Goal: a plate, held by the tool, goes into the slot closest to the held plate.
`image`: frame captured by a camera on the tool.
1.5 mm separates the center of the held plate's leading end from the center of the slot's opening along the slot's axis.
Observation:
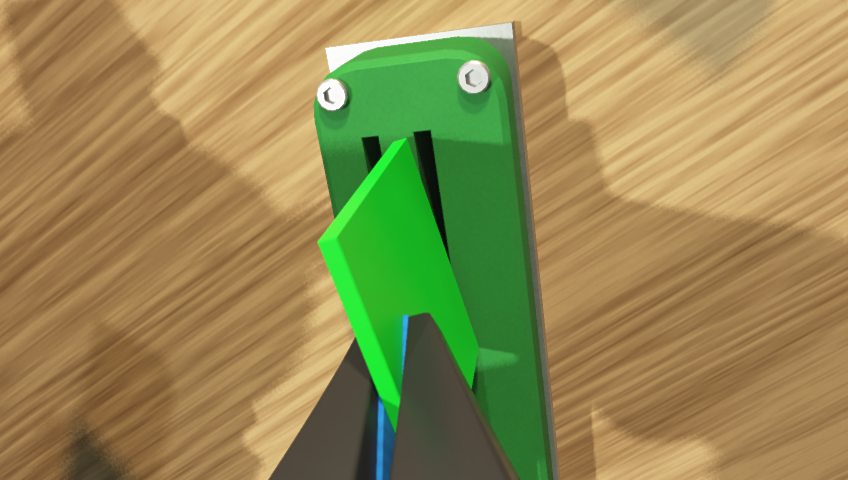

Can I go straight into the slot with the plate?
Not yet. Twist the plate 10.1° clockwise, as seen from its tail end. Then push it straight in.
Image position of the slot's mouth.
(439, 245)
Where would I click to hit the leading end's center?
(438, 248)
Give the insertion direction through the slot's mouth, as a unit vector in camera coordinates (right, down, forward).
[0.15, -0.37, 0.92]
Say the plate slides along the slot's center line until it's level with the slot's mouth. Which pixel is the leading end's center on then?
(439, 246)
